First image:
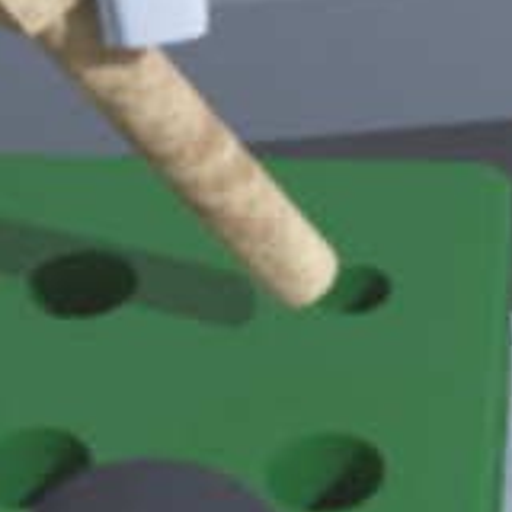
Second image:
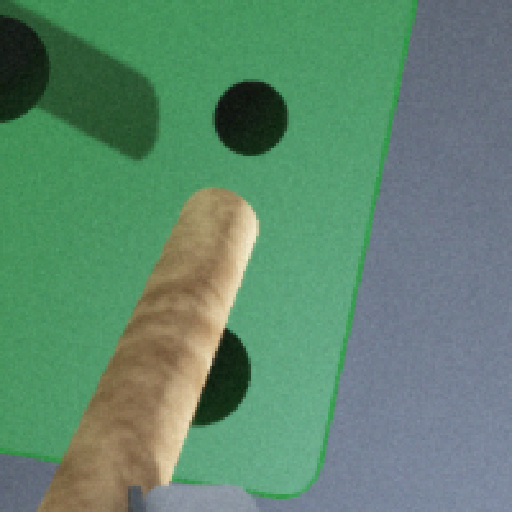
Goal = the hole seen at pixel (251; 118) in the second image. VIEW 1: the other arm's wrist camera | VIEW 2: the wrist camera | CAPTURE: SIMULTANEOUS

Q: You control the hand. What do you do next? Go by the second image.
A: Swing the gripped part's rear end 25 degrees right and 13 degrees up in the image, pivoting on its leading end. Move the gripped part 7 mm right and 10 mm up in the image. Then guide it straight in.

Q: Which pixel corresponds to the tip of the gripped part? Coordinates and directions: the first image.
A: (301,274)

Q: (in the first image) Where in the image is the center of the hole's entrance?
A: (352,289)

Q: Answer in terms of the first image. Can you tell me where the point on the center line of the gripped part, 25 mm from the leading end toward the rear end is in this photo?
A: (203,164)

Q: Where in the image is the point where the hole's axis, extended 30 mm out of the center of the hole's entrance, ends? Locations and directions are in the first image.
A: (341,96)

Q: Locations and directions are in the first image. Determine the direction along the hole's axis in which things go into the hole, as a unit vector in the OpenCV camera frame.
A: [-0.03, 0.80, 0.60]

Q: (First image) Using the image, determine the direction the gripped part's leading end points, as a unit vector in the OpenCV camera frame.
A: [0.34, 0.53, 0.78]

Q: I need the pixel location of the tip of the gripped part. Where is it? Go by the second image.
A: (219,222)

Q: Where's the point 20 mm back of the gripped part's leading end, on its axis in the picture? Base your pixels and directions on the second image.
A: (180,314)

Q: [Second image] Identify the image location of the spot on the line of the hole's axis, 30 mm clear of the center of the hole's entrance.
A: (323,178)

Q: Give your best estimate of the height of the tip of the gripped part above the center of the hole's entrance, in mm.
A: 11

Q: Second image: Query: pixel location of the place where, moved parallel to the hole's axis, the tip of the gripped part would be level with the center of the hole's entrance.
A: (199,196)

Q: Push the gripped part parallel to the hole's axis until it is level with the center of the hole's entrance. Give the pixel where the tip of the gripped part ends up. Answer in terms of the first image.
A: (306,345)
